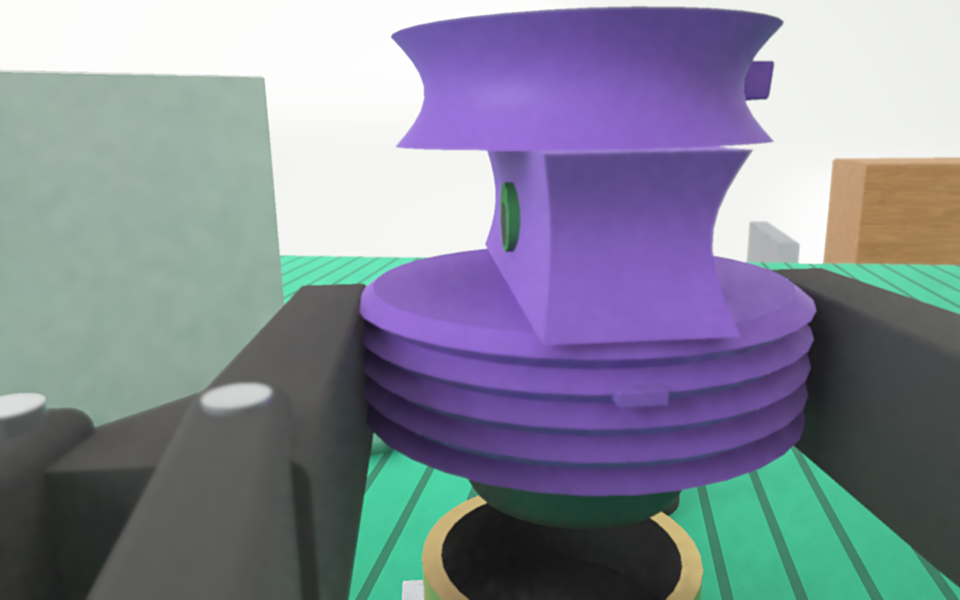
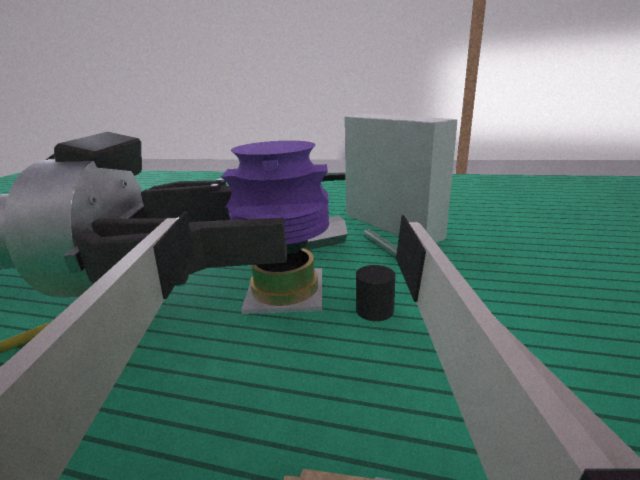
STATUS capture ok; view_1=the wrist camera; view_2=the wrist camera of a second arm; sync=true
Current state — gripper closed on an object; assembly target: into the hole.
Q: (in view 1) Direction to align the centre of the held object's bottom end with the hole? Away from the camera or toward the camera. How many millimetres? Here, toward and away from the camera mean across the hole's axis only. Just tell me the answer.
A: Toward, 1.8 mm
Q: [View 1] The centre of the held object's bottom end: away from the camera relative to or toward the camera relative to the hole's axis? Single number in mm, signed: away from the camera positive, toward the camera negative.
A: 1.8
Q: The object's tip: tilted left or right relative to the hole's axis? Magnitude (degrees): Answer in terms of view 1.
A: 0 degrees
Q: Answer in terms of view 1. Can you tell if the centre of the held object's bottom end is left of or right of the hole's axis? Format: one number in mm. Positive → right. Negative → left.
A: 1.8
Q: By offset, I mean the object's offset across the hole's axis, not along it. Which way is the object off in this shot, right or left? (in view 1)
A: It's off to the right.
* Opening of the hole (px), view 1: [559, 549]
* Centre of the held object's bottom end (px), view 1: [573, 472]
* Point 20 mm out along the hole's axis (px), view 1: [560, 419]
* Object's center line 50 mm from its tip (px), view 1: [578, 106]
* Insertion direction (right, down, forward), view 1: [0.02, 0.97, 0.24]
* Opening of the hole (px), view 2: [282, 259]
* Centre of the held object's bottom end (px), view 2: [282, 244]
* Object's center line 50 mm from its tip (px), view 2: [275, 162]
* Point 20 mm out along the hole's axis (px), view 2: [279, 229]
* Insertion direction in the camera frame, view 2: [0.05, 0.92, 0.40]
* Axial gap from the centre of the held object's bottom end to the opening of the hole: 11.2 mm
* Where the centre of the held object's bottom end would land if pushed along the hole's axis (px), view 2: [284, 260]
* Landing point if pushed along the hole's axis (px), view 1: [572, 543]
